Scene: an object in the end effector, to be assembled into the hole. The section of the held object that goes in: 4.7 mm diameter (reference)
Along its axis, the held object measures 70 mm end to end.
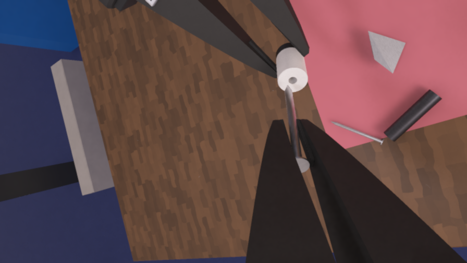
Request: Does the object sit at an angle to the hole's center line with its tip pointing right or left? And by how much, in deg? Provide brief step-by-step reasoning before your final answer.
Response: Tip at (287, 85)
50 mm back along its center line: (294, 136)
If it were straight, that would be at (293, 142)
The difference has a component of 1.4 px right
At about 1.94 px/mm, that's 1.4 / 1.94 = 0.7 mm
Its back end leans asin(0.7 / 50) = 1° that way, so its tip points left
So: left, 1°
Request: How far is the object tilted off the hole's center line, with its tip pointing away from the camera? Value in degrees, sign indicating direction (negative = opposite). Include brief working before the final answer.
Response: If it were straight, the object would be seen about 37° from end-on
It's seen about 32° from end-on
Its back end leans 37 - 32 = 5° toward the camera, so its tip points away from the camera
So: +5
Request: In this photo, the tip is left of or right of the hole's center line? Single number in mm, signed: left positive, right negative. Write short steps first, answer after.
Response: Tip at (287, 85), hole at (292, 80)
Gap along the axis ≈ 6.2 mm
Pushed straight in, it lands at (286, 79)
Its miss has a component of 5.7 px left
Scale that way ≈ 1.55 px/mm
Offset = 5.7 / 1.55 = 3.7 mm
So: +3.7
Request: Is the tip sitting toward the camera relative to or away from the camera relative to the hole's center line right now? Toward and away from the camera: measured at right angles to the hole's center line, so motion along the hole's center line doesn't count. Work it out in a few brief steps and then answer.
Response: Tip at (287, 85), hole at (292, 80)
Gap along the axis ≈ 6.2 mm
Pushed straight in, it lands at (286, 79)
Its miss has a component of 1.9 px toward the camera
Scale that way ≈ 1.24 px/mm
Offset = 1.9 / 1.24 = 1.5 mm
So: toward
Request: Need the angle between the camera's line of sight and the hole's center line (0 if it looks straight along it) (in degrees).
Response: 36°
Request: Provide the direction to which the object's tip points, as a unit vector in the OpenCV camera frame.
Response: [0.06, -0.65, 0.76]
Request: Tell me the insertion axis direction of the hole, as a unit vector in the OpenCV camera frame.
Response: [0.06, -0.71, 0.70]
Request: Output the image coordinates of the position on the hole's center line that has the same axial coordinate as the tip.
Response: (293, 86)
